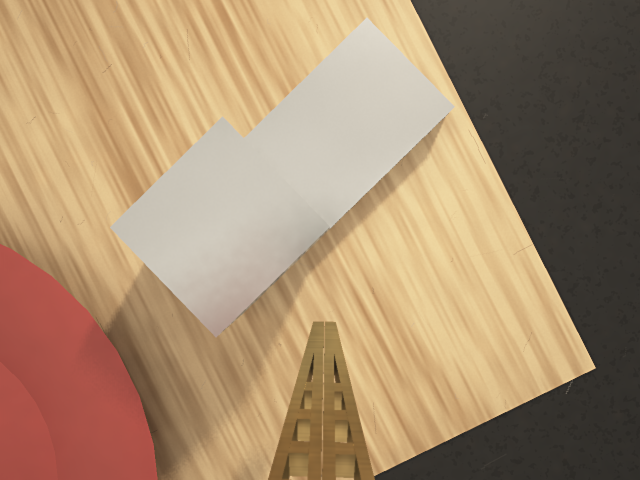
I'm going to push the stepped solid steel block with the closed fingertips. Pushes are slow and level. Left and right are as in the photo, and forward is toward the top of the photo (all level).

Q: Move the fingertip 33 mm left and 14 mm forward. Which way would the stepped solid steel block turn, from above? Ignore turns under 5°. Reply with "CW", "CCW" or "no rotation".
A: CW

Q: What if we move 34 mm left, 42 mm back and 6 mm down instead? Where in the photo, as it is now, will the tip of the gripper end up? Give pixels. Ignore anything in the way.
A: (230, 440)

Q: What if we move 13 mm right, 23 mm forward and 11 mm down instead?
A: (358, 260)
